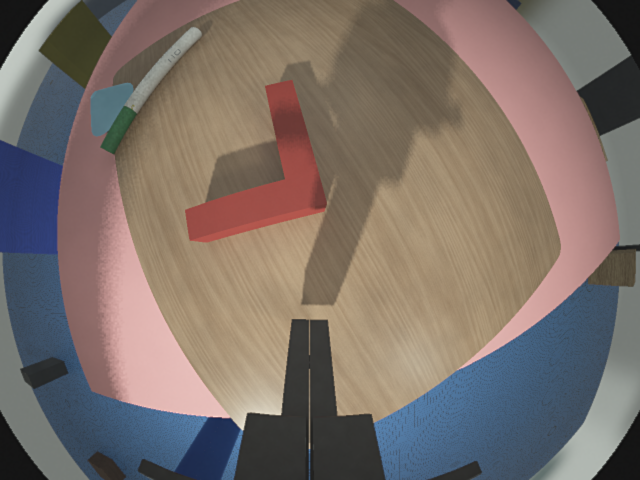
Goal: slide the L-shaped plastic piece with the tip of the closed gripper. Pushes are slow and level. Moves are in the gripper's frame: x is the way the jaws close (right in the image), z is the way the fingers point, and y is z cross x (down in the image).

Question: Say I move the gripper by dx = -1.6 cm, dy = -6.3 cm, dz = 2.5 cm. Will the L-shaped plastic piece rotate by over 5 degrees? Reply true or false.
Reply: false

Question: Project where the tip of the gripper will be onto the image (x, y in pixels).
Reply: (281, 199)

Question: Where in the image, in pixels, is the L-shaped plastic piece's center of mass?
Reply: (271, 171)

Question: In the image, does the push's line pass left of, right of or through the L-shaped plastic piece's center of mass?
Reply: Through it
